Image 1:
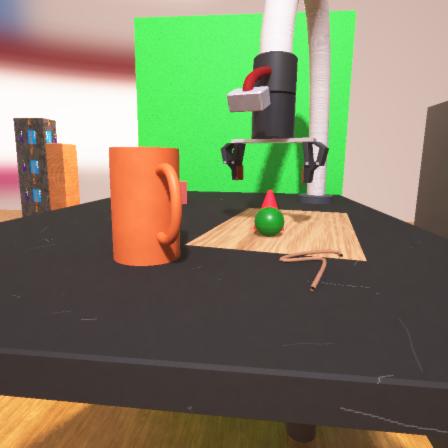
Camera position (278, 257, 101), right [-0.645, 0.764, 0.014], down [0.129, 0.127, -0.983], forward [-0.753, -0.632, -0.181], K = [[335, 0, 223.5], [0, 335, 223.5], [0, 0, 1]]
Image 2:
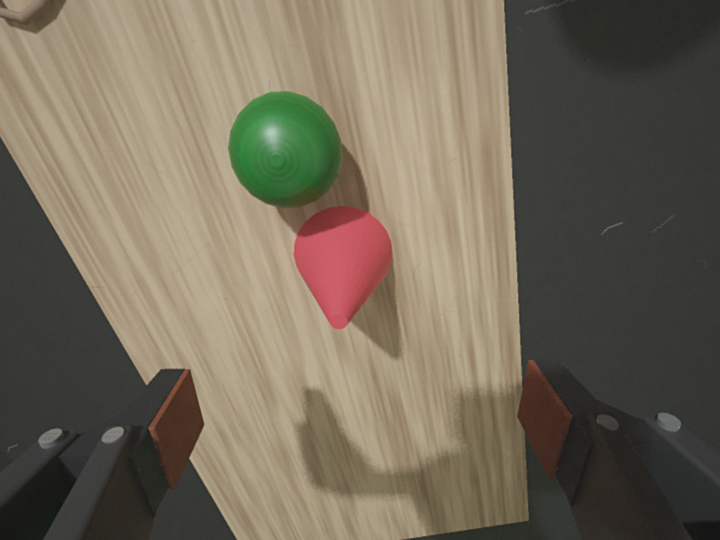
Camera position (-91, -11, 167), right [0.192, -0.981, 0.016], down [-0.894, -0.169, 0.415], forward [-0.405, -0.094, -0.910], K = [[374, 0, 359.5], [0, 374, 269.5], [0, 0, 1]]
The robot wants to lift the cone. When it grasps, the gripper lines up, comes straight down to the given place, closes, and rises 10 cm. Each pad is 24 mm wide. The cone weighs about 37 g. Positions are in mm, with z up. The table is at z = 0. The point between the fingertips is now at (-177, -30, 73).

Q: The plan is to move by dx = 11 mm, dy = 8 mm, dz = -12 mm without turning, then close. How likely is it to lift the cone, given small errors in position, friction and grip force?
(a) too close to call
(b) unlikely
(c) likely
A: a
